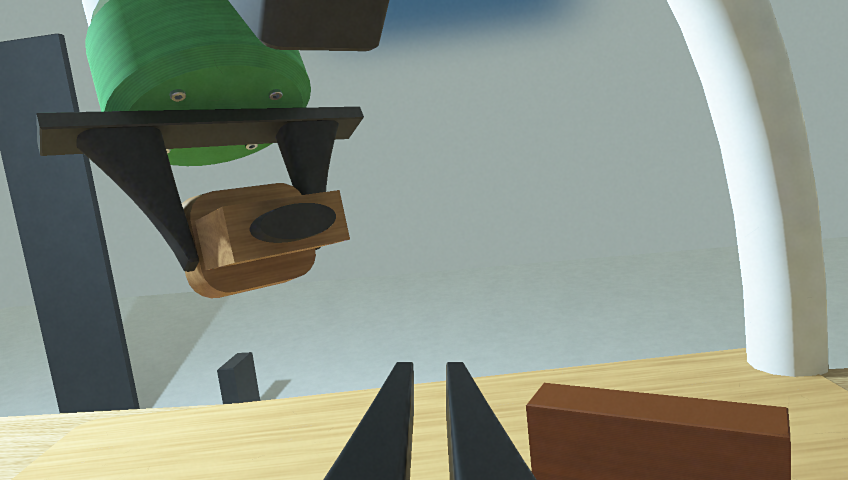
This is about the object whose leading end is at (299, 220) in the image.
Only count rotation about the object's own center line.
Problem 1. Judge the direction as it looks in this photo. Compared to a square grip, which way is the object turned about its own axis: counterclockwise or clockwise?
Counterclockwise
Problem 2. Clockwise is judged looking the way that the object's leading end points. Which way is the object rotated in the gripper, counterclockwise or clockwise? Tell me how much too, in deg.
Clockwise, 1.6°
